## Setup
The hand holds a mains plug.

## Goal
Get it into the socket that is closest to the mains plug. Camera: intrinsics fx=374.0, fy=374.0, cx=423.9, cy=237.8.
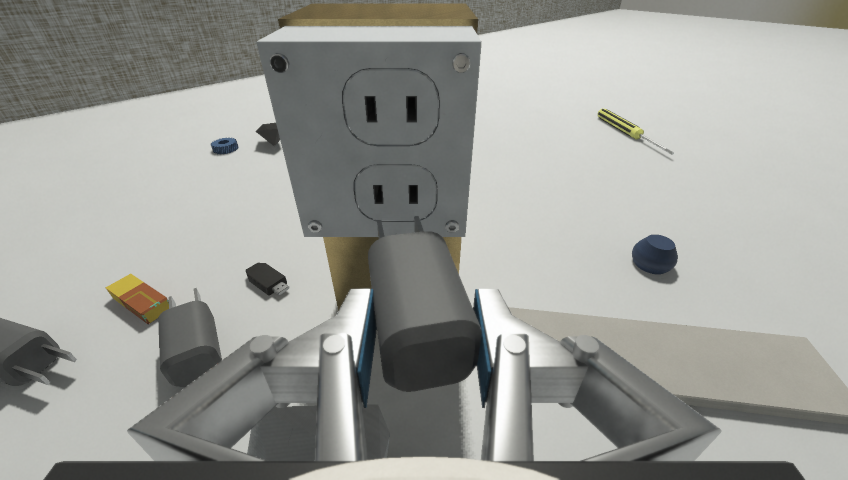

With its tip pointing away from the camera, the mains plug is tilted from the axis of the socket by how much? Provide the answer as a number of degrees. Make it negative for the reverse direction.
2.2

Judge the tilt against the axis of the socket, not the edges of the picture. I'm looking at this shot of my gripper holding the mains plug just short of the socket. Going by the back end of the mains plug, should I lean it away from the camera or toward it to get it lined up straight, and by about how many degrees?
Away from the camera, 2.2°

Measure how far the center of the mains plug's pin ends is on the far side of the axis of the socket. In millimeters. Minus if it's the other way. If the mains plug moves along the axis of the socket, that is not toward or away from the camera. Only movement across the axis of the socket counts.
4.4

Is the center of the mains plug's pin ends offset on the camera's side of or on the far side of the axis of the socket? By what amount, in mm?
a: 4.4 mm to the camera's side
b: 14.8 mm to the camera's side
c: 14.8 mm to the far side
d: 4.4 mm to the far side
d

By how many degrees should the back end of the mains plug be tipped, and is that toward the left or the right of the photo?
11.4°, toward the left.

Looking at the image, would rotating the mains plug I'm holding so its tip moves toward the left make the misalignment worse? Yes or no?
Yes

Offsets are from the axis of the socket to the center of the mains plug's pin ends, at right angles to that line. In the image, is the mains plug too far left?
No

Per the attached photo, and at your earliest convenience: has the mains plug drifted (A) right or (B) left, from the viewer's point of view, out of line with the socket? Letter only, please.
A
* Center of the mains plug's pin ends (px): (398,225)
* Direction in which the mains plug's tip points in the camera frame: [-0.20, -0.59, 0.79]

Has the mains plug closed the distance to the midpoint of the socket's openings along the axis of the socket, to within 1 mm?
No
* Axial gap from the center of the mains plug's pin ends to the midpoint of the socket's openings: 12.7 mm
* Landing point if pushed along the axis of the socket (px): (400,205)
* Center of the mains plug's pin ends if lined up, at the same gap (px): (393,214)
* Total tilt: 11.6°
